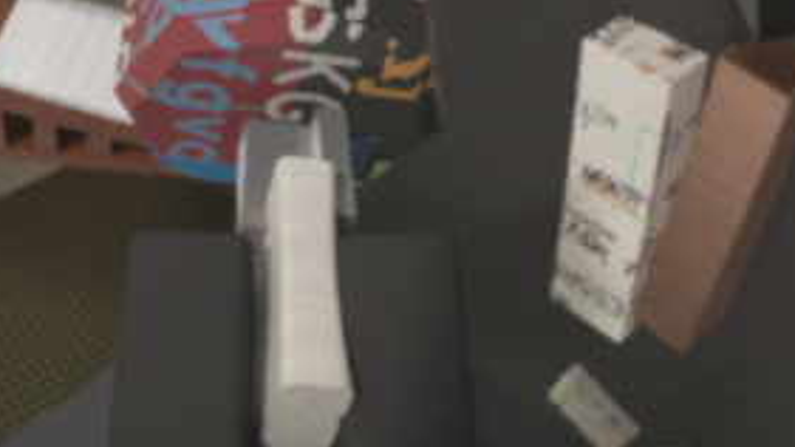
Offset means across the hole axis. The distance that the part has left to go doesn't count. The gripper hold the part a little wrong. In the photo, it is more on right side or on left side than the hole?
Left side
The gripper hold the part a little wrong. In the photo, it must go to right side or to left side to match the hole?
Right side
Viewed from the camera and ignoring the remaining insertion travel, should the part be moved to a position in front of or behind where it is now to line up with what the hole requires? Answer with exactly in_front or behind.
behind
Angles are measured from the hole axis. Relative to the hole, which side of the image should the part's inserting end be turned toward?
Right
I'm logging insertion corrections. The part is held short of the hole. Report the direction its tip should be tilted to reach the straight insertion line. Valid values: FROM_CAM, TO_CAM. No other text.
TO_CAM
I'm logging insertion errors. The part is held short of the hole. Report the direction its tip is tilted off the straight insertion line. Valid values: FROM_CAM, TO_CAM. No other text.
FROM_CAM
